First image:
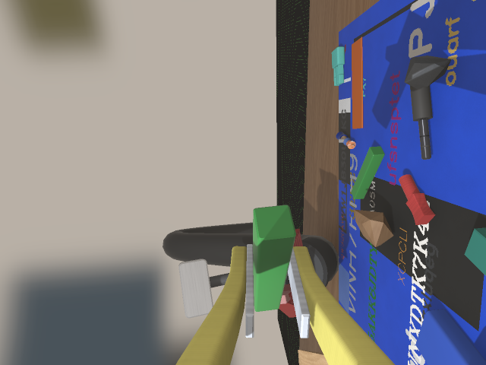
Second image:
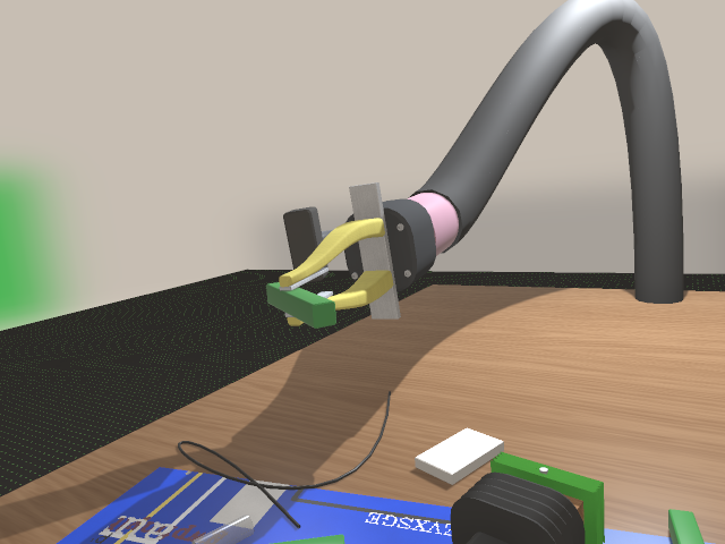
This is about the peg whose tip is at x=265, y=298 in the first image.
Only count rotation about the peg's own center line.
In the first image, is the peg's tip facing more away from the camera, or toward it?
Away
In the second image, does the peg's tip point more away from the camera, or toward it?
Toward
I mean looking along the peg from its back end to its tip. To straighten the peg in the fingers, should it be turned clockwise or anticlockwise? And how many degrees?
Clockwise, 7°
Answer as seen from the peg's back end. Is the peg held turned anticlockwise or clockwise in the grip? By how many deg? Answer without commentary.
Anticlockwise, 7°
